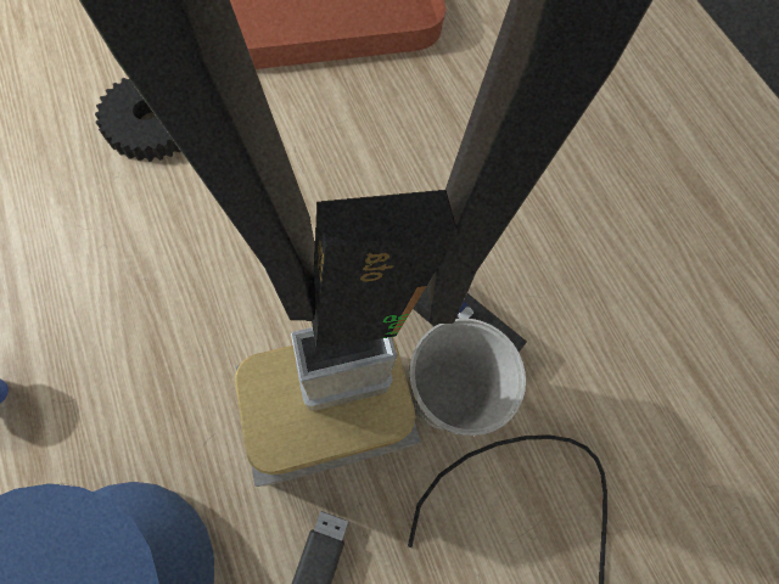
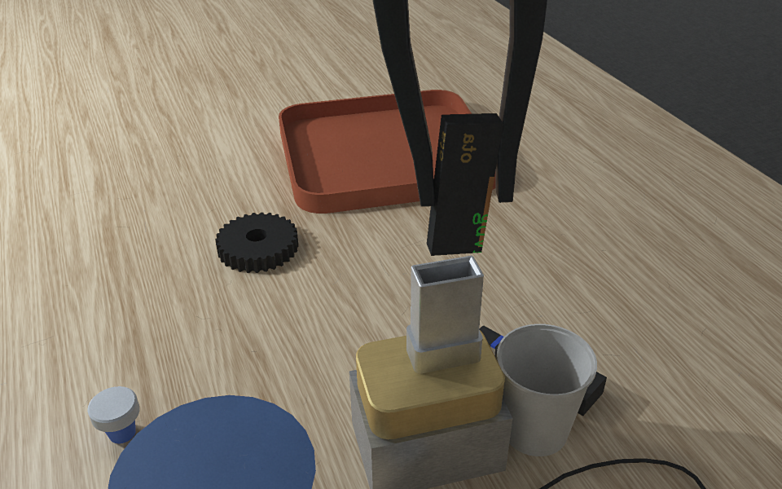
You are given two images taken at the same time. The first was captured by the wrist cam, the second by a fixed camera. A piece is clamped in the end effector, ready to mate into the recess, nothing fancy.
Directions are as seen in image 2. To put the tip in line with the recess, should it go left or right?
Left
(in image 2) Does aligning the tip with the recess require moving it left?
Yes
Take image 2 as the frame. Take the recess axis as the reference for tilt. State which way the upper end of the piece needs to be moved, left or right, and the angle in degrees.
Left, 4.1 degrees
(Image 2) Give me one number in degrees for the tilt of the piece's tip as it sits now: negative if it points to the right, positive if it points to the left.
+4.1°
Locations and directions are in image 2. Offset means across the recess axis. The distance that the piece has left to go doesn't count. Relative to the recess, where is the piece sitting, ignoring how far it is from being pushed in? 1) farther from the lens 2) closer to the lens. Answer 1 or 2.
1
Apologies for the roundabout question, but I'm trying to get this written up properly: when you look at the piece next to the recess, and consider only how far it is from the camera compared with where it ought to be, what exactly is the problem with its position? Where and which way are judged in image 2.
It's too far from the camera
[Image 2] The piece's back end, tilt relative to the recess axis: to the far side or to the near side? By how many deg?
1.4 degrees to the far side
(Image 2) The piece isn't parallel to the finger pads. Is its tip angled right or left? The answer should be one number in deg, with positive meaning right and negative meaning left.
-8.3
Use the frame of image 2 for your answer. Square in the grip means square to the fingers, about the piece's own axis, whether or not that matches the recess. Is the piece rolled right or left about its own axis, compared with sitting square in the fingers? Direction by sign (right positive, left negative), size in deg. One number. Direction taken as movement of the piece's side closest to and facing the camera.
12.4
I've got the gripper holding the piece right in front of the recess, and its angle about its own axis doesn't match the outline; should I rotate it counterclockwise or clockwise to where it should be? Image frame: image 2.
Rotate it 3.4° counterclockwise.
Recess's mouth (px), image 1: [344, 345]
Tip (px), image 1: [353, 327]
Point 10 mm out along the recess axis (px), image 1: [344, 336]
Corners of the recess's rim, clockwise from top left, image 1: [300, 337], [379, 319], [387, 352], [307, 371]
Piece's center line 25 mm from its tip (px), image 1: [363, 297]
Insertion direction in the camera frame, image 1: [-0.07, 0.36, 0.93]
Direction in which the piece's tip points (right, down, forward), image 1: [-0.15, 0.37, 0.92]
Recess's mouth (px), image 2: [447, 270]
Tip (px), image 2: [453, 248]
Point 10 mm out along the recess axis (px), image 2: [448, 253]
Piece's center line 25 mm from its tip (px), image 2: [460, 202]
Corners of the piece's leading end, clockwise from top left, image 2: [426, 244], [475, 241], [481, 253], [431, 256]
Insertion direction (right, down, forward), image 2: [0.00, 0.80, 0.61]
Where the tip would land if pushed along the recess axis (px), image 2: [452, 266]
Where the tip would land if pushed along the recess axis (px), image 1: [353, 337]
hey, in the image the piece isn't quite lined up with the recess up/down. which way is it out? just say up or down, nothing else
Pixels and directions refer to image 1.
up
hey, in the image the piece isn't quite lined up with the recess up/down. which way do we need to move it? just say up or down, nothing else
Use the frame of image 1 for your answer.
down
